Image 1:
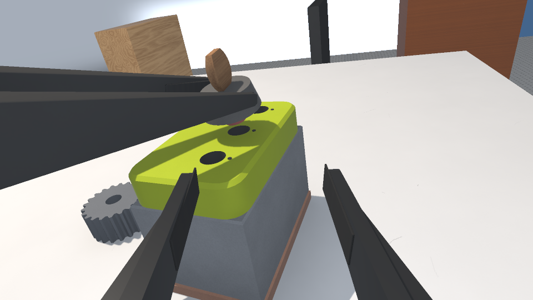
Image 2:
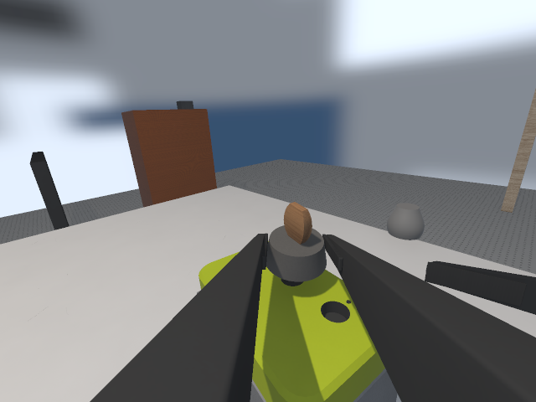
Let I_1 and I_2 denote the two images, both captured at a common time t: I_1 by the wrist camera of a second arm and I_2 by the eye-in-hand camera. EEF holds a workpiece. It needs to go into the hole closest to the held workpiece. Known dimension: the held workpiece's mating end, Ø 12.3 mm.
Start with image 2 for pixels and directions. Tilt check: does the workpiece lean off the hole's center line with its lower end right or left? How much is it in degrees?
3° left
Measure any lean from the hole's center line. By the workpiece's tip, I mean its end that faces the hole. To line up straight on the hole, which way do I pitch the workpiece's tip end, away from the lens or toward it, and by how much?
Toward the lens, 8°
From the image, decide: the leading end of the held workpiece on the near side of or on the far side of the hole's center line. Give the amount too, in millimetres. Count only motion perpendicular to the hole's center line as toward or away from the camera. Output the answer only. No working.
1.0 mm to the near side
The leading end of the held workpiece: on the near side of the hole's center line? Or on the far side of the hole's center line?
near side
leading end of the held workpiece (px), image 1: [235, 119]
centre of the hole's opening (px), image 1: [238, 130]
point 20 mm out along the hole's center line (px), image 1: [231, 95]
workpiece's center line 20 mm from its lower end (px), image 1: [224, 85]
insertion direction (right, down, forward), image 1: [0.14, 0.87, 0.47]
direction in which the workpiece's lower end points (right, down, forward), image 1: [0.23, 0.79, 0.56]
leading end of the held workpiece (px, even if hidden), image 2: [294, 268]
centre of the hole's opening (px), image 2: [292, 278]
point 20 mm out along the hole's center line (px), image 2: [291, 245]
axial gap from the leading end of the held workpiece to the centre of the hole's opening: 7.2 mm
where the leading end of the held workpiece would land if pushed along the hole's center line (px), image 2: [294, 279]
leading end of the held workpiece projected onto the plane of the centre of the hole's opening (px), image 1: [238, 131]
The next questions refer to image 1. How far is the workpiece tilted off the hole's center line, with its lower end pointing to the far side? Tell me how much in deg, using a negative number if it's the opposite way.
6
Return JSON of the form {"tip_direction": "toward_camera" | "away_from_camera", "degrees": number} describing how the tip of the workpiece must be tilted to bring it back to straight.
{"tip_direction": "toward_camera", "degrees": 6}
